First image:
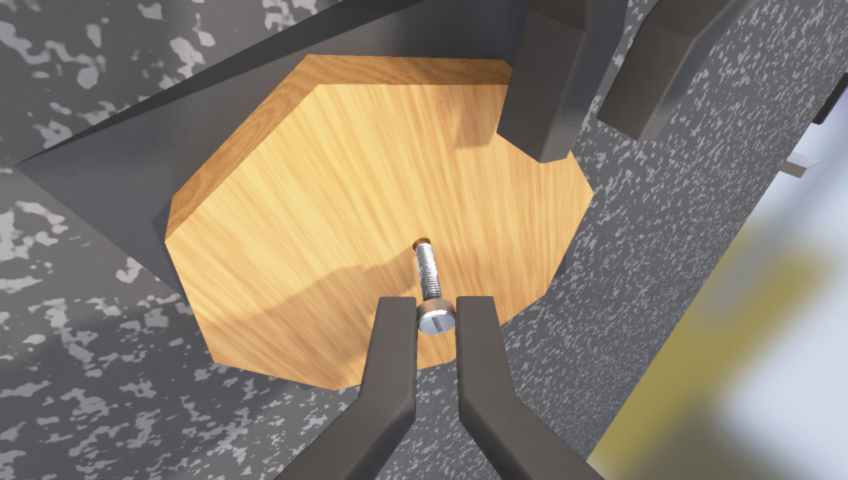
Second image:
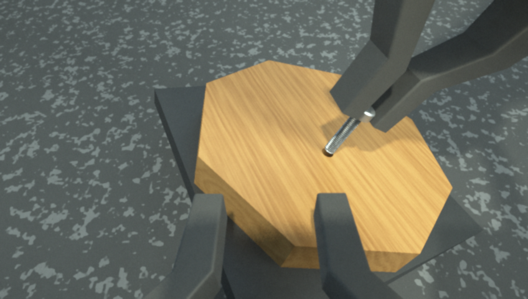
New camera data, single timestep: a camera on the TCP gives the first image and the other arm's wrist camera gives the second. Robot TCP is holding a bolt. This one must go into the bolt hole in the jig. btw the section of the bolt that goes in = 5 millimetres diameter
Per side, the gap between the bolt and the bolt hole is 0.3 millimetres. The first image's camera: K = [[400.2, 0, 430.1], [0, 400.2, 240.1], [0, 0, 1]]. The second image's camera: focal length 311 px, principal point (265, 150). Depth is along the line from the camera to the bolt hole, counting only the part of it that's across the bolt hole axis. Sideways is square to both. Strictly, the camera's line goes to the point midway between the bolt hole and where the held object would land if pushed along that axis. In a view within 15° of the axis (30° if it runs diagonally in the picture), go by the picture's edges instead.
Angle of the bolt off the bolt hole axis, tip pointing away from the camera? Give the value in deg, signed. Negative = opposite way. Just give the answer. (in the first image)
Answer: 4
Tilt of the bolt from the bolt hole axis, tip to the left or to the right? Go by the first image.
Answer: Right
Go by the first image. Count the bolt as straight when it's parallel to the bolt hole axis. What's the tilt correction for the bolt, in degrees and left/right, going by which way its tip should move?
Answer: 11° left
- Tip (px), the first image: (423, 249)
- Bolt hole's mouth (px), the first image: (421, 244)
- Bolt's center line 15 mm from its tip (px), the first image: (431, 290)
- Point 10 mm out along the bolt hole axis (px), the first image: (433, 269)
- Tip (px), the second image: (329, 149)
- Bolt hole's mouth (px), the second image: (327, 152)
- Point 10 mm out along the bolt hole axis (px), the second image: (336, 136)
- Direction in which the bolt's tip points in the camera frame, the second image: [-0.44, 0.66, 0.61]
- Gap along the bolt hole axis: 0.0019 m
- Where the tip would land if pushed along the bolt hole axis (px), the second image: (327, 152)
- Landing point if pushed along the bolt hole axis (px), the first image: (421, 244)
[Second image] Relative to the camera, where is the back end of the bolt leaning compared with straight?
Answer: Away from the camera
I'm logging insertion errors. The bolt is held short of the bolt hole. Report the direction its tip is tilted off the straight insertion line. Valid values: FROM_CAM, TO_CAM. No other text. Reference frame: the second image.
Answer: TO_CAM
